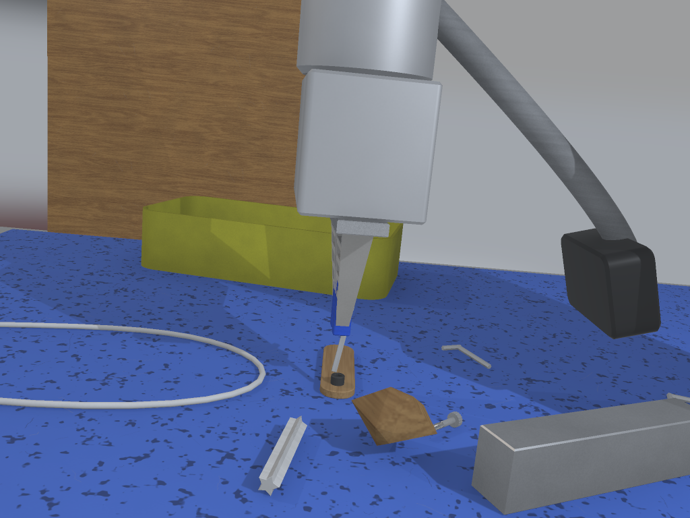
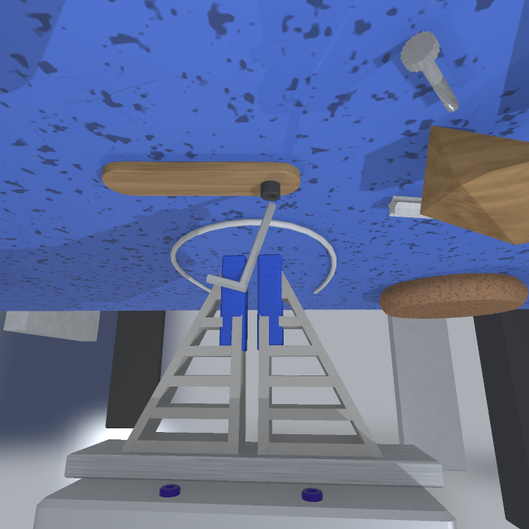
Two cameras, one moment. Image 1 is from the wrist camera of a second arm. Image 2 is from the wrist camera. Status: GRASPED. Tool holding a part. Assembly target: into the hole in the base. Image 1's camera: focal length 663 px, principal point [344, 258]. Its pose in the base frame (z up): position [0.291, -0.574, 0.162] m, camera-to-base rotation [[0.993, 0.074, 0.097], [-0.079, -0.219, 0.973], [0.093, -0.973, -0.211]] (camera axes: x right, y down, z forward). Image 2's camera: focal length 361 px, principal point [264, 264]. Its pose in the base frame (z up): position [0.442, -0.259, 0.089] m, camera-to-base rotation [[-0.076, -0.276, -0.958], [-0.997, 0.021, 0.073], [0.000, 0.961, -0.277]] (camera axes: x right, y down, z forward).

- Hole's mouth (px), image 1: [338, 374]
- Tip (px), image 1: [333, 371]
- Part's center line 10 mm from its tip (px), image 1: [338, 352]
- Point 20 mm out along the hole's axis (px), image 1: [341, 338]
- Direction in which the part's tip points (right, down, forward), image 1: [-0.27, 0.96, -0.10]
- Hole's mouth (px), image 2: [270, 197]
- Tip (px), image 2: [272, 204]
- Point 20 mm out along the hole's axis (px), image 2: [270, 250]
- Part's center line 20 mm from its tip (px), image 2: [255, 250]
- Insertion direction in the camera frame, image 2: [0.00, -0.96, 0.28]
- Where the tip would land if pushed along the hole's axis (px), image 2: [272, 200]
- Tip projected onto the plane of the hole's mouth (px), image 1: [333, 375]

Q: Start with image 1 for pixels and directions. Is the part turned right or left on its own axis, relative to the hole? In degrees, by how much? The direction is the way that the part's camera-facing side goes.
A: Hard to tell from this view: somewhere between 1.0 degrees left and 39.0 degrees right. A closer look or another angle would help.

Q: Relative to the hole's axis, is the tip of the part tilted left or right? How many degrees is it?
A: Left, 9.9 degrees

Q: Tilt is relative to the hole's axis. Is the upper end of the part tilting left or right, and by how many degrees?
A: Right, 9.9 degrees

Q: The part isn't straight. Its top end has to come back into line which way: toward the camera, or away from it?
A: toward

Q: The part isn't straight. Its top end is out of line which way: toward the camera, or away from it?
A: away

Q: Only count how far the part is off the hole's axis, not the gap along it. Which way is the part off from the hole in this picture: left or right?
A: left

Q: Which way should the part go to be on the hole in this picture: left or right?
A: right

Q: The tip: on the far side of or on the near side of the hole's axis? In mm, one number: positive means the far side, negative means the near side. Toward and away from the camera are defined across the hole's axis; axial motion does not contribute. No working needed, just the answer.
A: -1

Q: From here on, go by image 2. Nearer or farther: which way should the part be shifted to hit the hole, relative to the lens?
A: Nearer

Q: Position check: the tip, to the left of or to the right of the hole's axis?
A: Right

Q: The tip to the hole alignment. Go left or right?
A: Left
